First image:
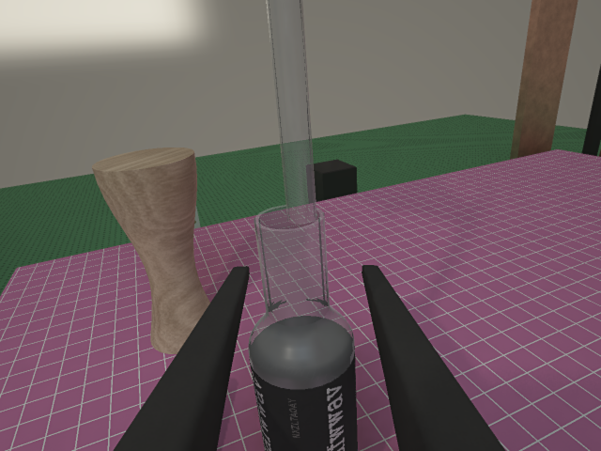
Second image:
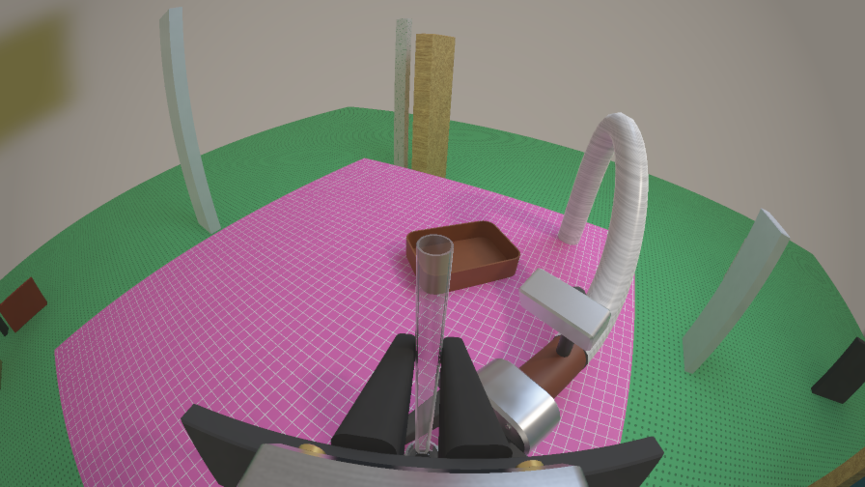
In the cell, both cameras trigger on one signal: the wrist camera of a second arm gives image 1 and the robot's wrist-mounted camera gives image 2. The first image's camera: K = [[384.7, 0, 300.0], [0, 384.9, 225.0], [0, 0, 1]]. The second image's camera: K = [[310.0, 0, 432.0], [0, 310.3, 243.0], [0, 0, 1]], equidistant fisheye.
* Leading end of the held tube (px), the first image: x=302, y=218
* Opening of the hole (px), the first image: x=289, y=216
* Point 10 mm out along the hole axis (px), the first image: x=285, y=183
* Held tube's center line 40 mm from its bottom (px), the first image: x=289, y=65
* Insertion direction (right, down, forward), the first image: [0.08, 0.92, 0.40]
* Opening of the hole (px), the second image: x=422, y=454
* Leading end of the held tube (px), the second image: x=422, y=447
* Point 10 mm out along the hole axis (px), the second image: x=423, y=450
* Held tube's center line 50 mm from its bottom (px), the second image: x=424, y=417
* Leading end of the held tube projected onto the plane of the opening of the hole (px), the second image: x=422, y=447
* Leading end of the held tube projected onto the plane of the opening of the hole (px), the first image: x=302, y=218
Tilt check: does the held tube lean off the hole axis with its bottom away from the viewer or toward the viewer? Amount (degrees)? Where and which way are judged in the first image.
0°
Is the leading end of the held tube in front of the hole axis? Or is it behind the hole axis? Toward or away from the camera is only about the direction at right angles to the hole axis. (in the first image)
In front
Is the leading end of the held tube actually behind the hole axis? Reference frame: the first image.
No
